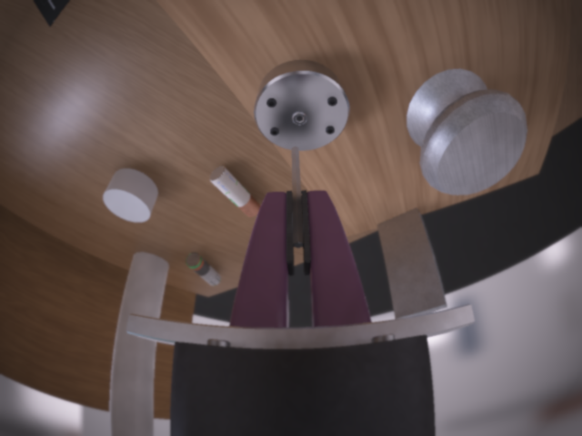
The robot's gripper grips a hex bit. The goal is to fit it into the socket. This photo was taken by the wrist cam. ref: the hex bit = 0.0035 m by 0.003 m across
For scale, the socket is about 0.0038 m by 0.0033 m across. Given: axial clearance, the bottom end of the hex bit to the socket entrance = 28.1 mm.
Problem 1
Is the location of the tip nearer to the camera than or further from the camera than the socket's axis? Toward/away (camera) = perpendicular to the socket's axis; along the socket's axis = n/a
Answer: Nearer

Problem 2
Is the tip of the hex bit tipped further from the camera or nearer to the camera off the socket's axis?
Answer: Further

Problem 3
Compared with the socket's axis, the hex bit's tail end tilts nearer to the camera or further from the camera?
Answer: Nearer

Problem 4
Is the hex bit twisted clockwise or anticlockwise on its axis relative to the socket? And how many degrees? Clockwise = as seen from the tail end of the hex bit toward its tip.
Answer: Hard to tell from this view: probably between 13° clockwise and 29° anticlockwise. I'd look again from closer, or from another side.

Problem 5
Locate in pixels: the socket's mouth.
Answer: [299, 119]

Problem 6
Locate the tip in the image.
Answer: [295, 149]

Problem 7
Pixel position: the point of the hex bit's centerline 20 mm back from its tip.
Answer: [296, 182]

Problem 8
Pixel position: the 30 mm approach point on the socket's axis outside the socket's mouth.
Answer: [302, 156]

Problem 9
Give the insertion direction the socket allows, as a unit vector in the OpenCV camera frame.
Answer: [-0.01, -0.81, 0.59]

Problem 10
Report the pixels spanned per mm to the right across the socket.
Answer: 1.9

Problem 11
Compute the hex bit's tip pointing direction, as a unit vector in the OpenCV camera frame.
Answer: [-0.01, -0.78, 0.63]

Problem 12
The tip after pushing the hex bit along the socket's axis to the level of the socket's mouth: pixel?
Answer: [293, 115]

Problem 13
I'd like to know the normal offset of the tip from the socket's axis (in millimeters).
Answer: 3.9
